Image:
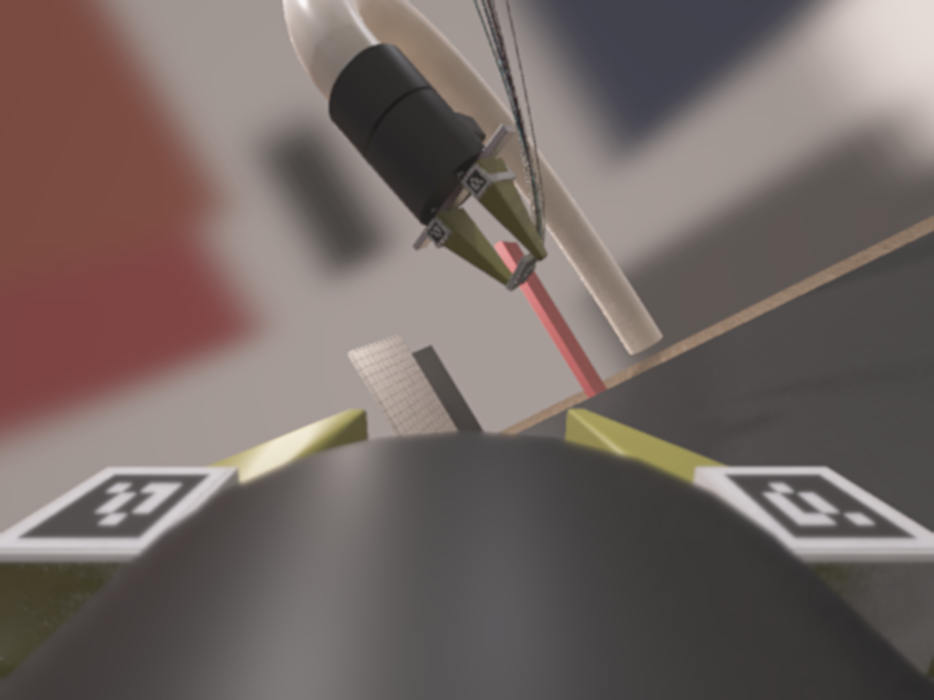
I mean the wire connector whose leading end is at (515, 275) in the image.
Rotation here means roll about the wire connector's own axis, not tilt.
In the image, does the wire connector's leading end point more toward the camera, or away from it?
toward
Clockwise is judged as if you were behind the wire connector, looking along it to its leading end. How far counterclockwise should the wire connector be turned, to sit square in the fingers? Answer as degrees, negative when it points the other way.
15.9
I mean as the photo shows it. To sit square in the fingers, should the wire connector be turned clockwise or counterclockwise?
clockwise
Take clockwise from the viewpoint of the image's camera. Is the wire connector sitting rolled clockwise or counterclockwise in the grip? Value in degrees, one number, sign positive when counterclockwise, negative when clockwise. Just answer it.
15.9
